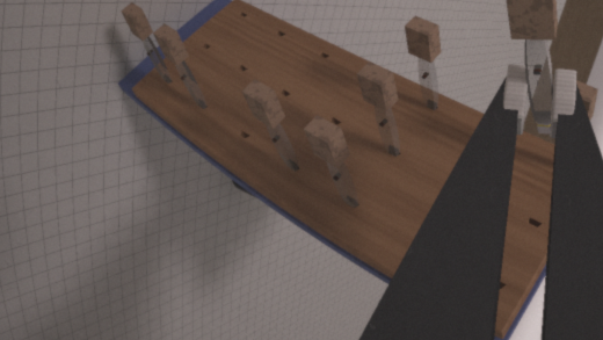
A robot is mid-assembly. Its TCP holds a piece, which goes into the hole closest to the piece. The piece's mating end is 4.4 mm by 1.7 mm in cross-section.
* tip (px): (544, 131)
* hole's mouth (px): (534, 222)
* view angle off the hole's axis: 28 degrees
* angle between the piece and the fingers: 93 degrees
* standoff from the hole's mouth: 52 mm
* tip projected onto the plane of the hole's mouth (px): (535, 220)

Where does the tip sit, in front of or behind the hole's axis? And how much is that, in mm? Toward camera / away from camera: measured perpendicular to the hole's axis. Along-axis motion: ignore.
behind, 1 mm

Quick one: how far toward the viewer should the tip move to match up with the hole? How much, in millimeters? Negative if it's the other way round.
+1

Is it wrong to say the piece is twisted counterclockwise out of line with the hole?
No

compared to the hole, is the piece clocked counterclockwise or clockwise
counterclockwise

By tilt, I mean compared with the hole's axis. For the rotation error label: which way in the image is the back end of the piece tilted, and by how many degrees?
Left, 8°

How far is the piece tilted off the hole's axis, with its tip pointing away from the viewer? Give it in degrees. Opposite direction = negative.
-4

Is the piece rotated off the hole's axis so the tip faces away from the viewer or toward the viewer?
toward
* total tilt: 9 degrees
